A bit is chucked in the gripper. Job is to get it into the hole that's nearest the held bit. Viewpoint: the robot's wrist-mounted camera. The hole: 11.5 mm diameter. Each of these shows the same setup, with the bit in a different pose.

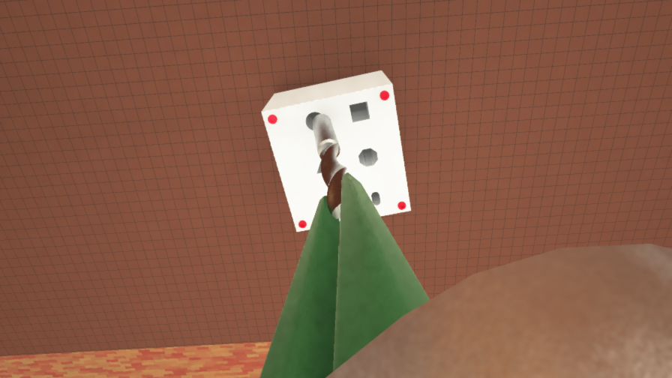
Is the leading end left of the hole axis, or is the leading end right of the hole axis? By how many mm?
4 mm right

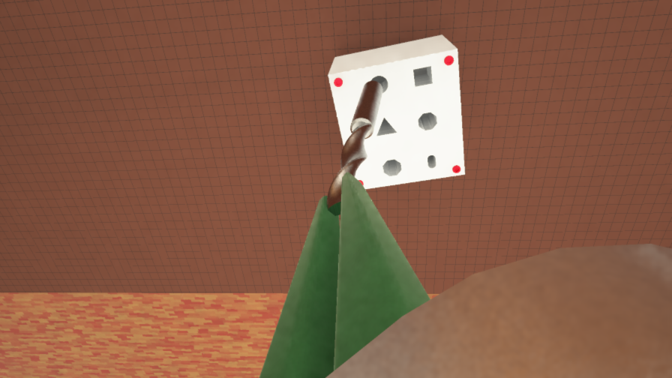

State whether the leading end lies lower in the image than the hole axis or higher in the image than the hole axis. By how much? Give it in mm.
4 mm higher

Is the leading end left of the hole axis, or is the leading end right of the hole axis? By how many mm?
4 mm left

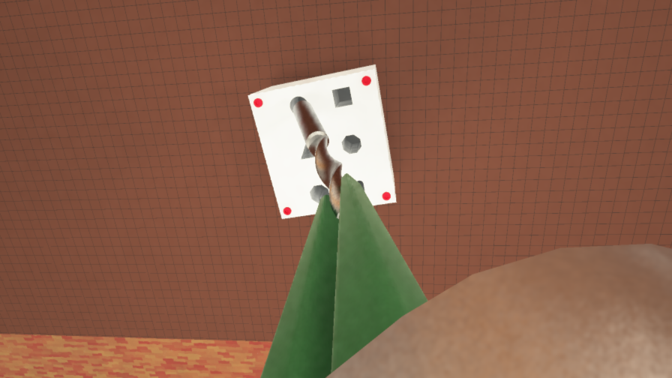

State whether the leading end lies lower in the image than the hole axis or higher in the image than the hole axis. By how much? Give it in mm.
0 mm

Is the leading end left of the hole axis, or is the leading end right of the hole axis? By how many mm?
5 mm right

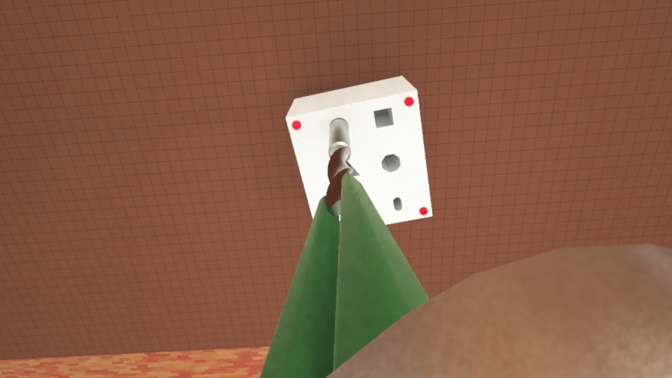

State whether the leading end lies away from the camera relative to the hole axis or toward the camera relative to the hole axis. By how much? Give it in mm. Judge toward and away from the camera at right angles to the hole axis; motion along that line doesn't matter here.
0 mm

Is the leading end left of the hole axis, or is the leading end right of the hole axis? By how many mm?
0 mm

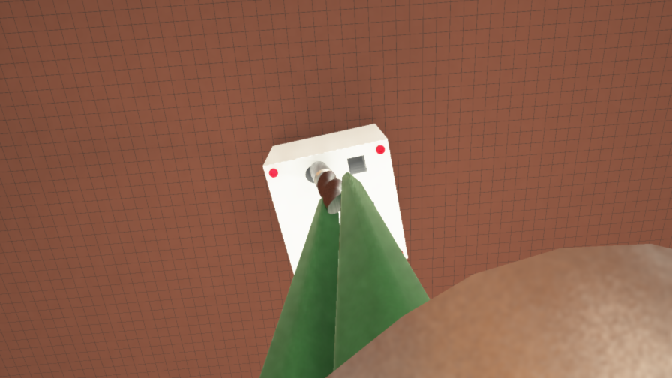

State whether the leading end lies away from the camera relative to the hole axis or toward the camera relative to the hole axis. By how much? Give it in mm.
3 mm toward

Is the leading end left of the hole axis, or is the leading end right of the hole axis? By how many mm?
3 mm right

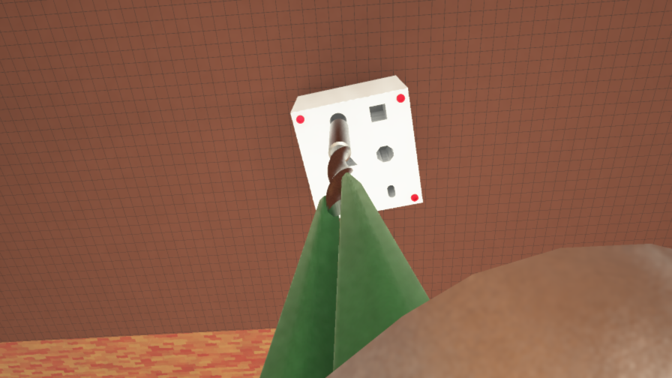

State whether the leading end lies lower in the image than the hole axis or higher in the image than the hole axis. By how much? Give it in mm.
4 mm higher

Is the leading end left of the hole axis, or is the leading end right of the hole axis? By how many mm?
0 mm
